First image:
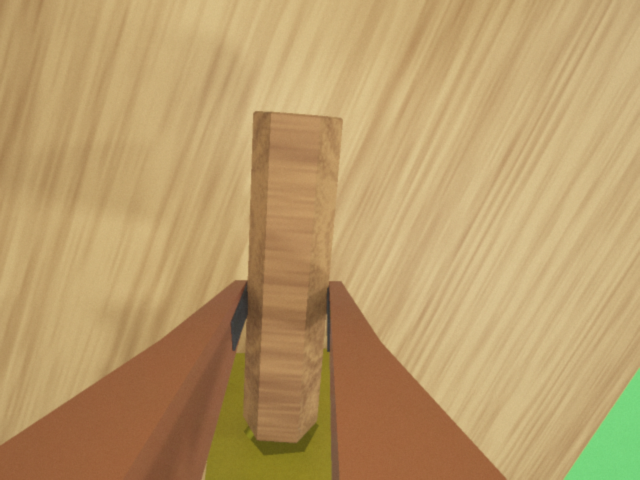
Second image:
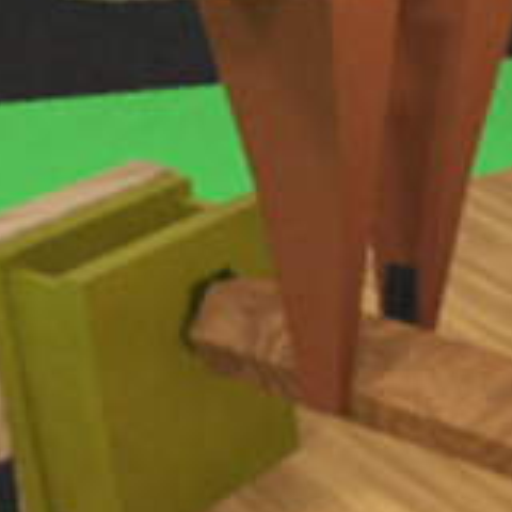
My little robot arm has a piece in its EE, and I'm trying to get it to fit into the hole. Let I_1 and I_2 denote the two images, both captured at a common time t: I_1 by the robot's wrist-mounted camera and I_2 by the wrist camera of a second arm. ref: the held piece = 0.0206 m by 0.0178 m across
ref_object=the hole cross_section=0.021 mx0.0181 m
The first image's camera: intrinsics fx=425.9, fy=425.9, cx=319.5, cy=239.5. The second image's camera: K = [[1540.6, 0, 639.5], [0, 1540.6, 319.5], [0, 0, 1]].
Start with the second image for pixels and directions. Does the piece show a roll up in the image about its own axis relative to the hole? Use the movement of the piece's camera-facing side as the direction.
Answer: Yes
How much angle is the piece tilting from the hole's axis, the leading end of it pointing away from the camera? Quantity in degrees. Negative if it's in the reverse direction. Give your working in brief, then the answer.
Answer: Leading end at (226,322)
50 mm back along its center line: (426,389)
If it were straight, that would be at (433,378)
The difference has a component of 3.4 px closer to the camera
At about 3.01 px/mm, that's 3.4 / 3.01 = 1.1 mm
Its rear end leans asin(1.1 / 50) = 1° that way, so its leading end points farther from the camera
Final answer: 1
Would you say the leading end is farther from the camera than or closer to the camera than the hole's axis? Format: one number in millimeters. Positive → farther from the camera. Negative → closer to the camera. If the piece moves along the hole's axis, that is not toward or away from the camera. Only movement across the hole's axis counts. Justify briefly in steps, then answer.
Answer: The second image: leading end at (226,322), hole at (215,317)
The first image: leading end at (280,419), hole at (281,428)
Let g be the gap along the axis, d the offset away from the second image's camera, and s the offset downward in the second image
s ≈ 0.5 mm
In the second image it looks 2.3 mm out along the axis: 0.75 g + 0.66 d = 2.3
In the first image it looks -0.5 mm across the axis (right is positive): -0.88 d + 0.47 s = -0.5
Solving: g = 2.3 mm, d = 0.8 mm
Final answer: 0.8
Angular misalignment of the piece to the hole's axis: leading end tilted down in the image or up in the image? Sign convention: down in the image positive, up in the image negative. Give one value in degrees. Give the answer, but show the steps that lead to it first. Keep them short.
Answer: Leading end at (226,322)
50 mm back along its center line: (426,389)
If it were straight, that would be at (433,378)
The difference has a component of 12.1 px down in the image
At about 5.49 px/mm, that's 12.1 / 5.49 = 2.2 mm
Its rear end leans asin(2.2 / 50) = 3° that way, so its leading end points up in the image
Final answer: -3
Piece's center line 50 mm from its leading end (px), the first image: (290,248)
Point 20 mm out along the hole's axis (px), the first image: (282,366)
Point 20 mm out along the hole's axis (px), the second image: (294,338)
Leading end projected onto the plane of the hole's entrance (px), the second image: (217,320)
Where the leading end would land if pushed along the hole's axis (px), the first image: (279,426)
